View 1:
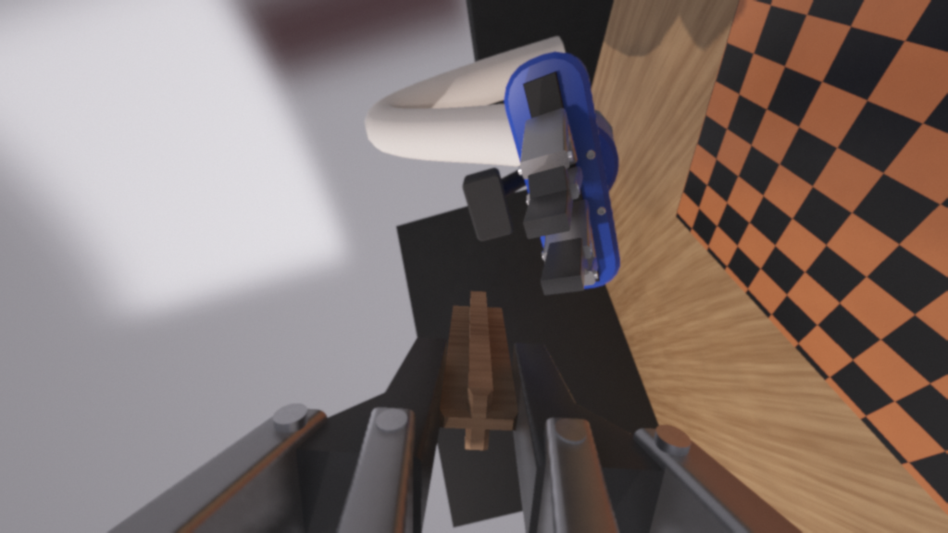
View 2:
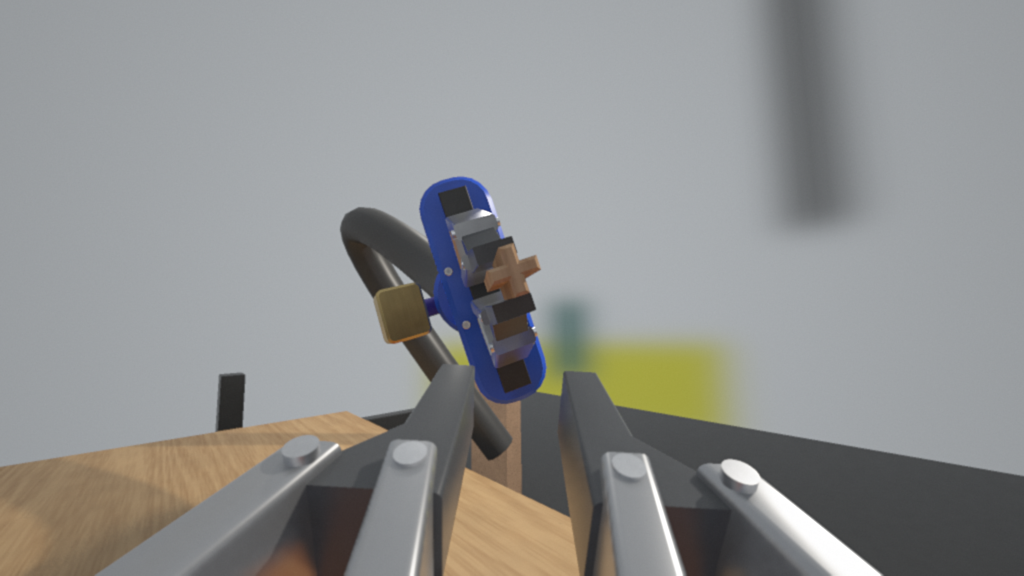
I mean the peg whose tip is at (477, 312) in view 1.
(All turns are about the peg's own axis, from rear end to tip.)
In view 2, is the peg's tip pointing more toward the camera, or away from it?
toward
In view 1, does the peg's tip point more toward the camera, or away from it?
away
